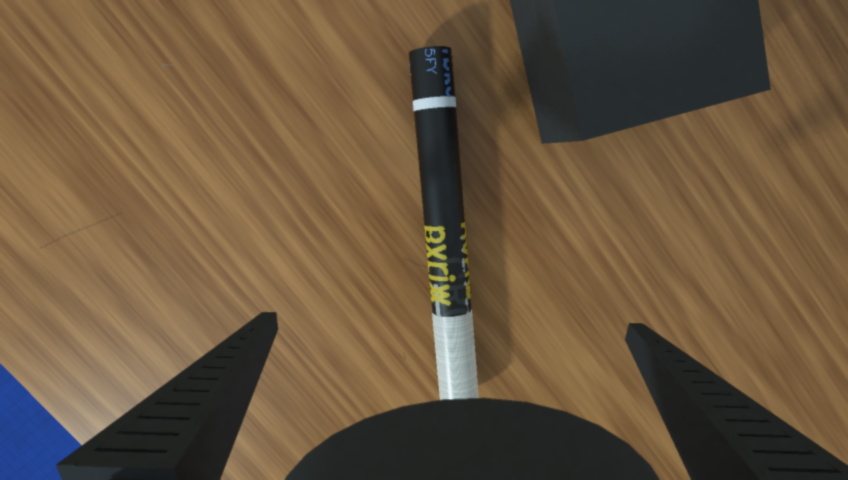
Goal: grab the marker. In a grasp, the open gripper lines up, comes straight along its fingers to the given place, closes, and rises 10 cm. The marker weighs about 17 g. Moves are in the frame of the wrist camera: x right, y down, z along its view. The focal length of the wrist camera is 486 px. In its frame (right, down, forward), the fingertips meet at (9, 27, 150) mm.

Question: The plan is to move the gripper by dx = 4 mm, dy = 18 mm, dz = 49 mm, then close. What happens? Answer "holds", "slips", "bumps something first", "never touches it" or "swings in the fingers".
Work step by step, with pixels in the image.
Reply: Open fingertips: (323, 345) and (587, 353)
Their height above the table: 9 mm
Way in: clear.
The fingers overlap it by 8 mm from their tips.
Width at the pads: 16 mm
Once gripped, the pads press on it about 10° from head-on.
Weight: about 17 g
Center of mass: (445, 238)
The pads can hold that.
Answer: holds
